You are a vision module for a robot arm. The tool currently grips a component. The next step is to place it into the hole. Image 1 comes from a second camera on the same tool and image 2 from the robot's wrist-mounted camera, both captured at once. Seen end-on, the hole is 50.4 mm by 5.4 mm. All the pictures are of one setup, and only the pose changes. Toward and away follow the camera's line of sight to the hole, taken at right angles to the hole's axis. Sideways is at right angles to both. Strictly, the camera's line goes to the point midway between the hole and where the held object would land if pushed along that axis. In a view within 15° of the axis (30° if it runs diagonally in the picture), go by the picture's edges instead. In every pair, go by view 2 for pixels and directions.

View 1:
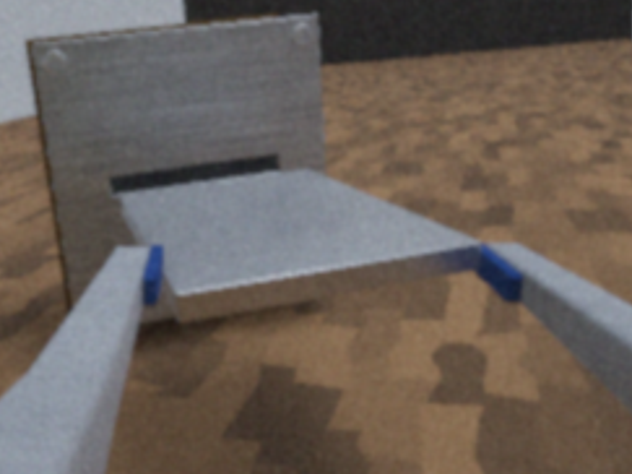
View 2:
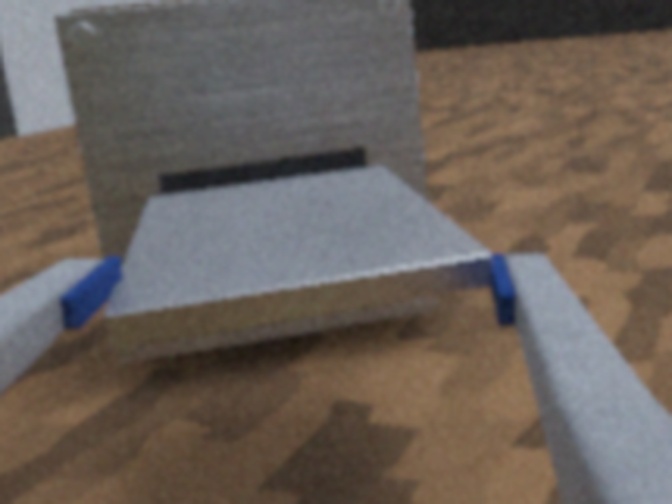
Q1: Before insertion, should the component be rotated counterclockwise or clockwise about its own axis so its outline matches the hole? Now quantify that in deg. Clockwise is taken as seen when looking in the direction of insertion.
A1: 0 degrees

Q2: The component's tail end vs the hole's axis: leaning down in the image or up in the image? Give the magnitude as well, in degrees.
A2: 0 degrees

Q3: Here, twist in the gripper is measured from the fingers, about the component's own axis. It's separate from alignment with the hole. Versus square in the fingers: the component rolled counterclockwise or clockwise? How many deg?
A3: 5 degrees counterclockwise
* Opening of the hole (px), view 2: (264, 172)

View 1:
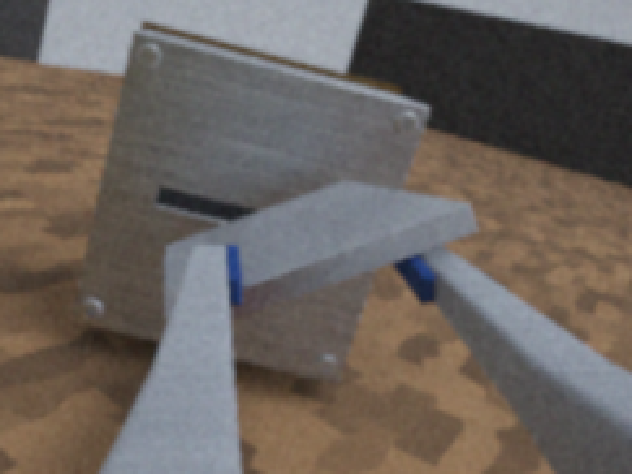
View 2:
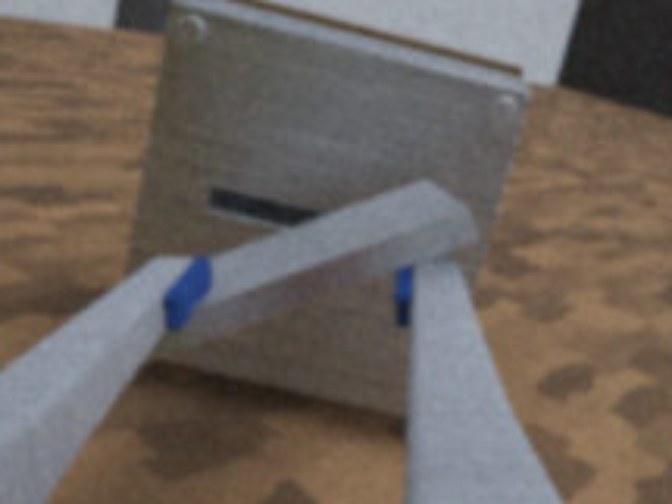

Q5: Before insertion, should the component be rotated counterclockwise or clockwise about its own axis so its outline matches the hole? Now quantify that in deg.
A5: 34 degrees clockwise

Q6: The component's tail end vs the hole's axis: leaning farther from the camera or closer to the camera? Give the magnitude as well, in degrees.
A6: 10 degrees closer

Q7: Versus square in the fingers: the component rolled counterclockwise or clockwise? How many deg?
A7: 19 degrees counterclockwise
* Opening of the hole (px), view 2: (315, 223)

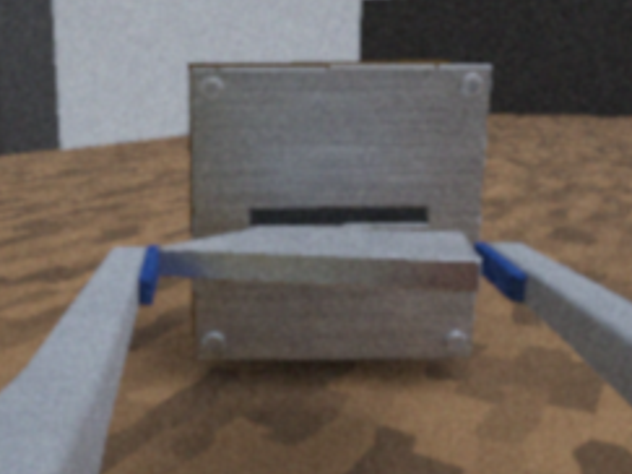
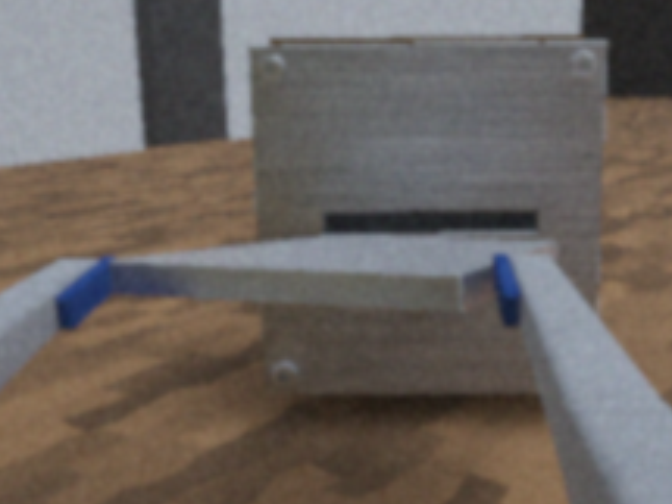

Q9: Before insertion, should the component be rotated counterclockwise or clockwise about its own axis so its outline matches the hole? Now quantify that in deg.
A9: 0 degrees

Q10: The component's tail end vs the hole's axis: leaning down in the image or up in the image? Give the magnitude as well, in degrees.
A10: 8 degrees up

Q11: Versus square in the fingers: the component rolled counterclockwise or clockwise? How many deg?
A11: 1 degree clockwise
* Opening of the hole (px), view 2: (430, 223)

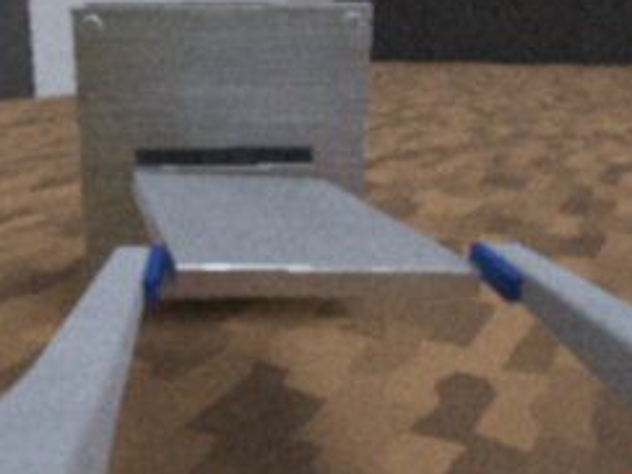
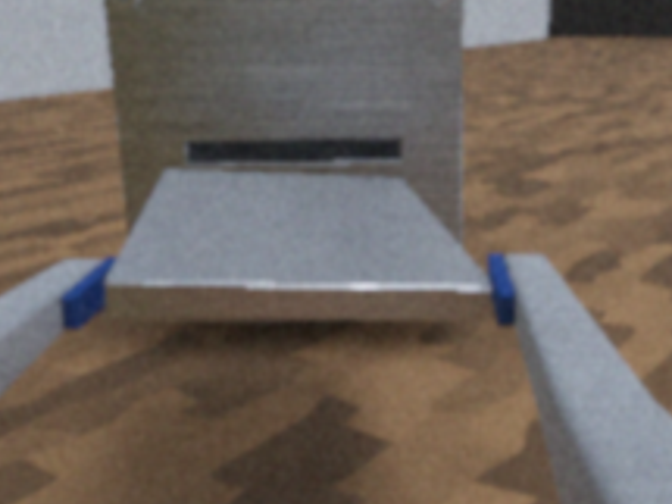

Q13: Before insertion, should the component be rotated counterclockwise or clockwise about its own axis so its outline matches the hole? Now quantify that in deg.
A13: 5 degrees counterclockwise

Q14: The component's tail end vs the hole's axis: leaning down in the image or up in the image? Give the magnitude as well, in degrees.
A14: 1 degree up

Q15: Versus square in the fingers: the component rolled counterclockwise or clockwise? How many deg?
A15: 5 degrees clockwise
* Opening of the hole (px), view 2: (293, 151)

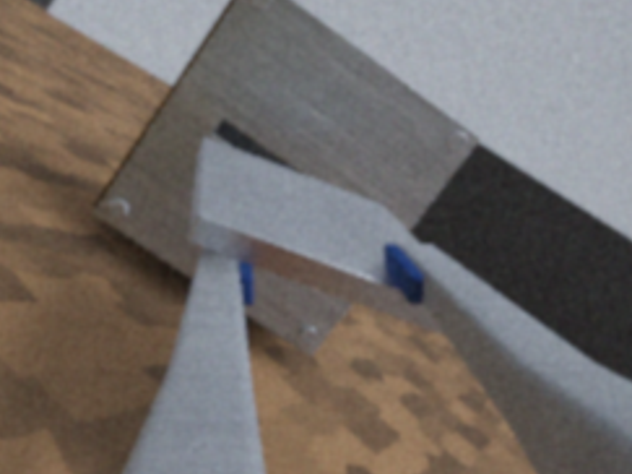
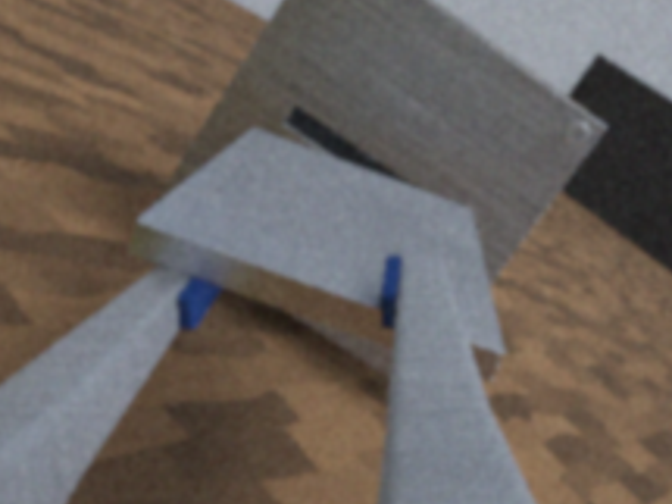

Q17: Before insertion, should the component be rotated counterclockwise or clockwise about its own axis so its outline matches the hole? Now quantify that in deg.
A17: 14 degrees clockwise

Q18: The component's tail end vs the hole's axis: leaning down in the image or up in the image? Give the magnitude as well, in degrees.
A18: 2 degrees down

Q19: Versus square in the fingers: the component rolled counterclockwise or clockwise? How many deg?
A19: 22 degrees clockwise
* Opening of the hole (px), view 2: (375, 172)

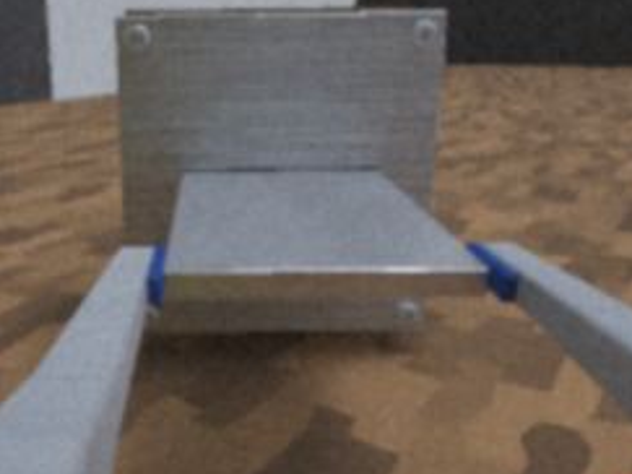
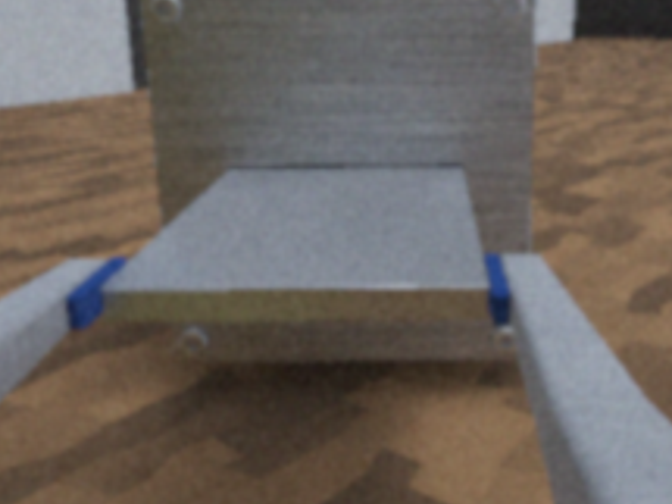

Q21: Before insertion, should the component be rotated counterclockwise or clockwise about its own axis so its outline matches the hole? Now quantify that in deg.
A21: 0 degrees

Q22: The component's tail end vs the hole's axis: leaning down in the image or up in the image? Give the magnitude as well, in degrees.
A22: 0 degrees

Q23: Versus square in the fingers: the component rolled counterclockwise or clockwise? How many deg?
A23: 0 degrees
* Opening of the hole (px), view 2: (346, 178)
